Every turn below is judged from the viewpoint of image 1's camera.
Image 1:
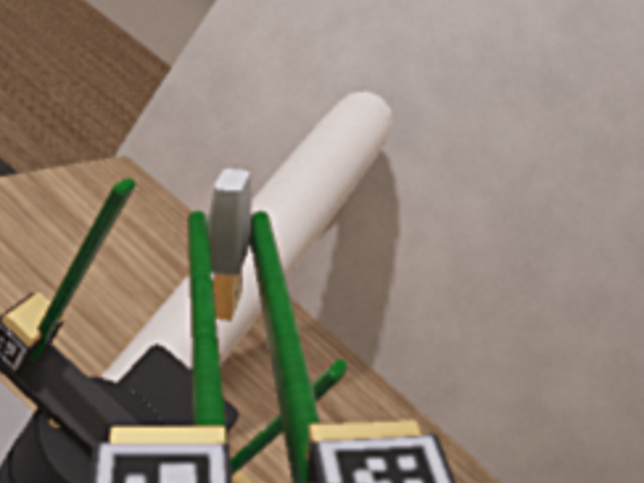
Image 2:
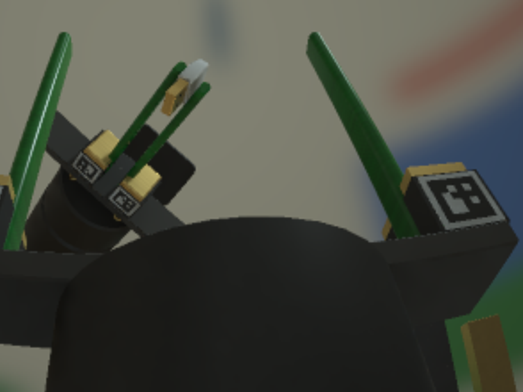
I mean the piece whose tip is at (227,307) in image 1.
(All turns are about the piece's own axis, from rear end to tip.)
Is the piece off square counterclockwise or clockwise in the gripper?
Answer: clockwise
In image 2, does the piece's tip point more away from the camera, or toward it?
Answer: toward
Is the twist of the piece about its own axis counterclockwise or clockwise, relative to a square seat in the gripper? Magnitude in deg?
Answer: 16° clockwise
